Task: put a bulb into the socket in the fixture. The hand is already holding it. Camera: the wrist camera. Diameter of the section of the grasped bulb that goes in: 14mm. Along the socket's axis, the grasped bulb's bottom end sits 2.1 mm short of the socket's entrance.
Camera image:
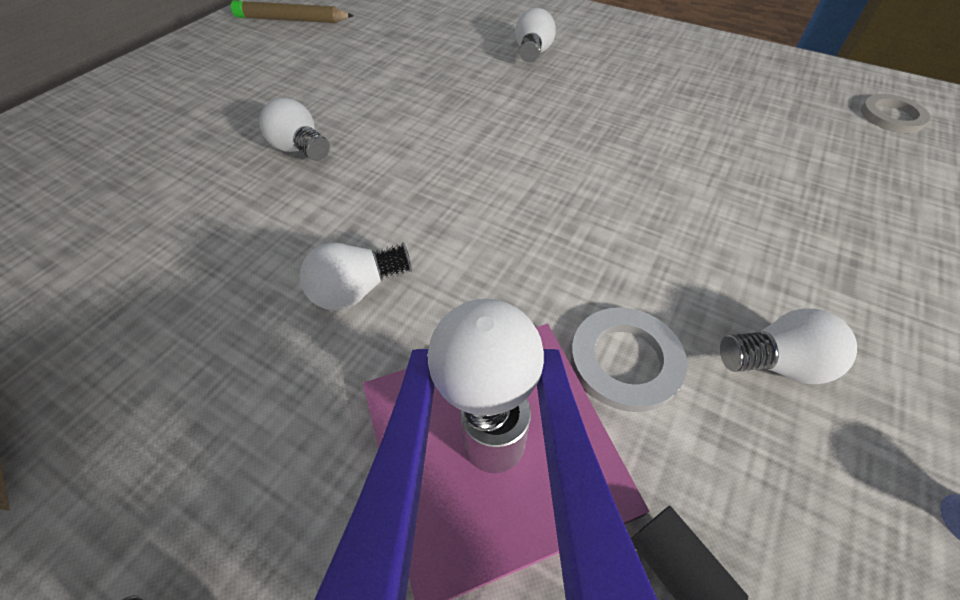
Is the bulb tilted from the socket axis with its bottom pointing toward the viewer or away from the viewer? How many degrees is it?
Toward, 1°
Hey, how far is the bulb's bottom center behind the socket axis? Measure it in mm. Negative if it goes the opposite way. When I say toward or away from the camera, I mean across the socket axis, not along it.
0
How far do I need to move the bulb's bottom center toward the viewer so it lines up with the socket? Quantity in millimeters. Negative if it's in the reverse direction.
0
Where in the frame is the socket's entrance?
[495, 411]
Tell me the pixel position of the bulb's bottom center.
[486, 409]
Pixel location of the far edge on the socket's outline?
[496, 389]
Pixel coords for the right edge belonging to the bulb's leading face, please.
[509, 410]
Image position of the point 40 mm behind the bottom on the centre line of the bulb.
[485, 335]
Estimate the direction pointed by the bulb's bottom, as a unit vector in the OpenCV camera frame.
[0.01, 0.61, 0.79]
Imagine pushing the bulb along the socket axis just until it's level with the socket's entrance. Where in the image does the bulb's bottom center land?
[486, 412]
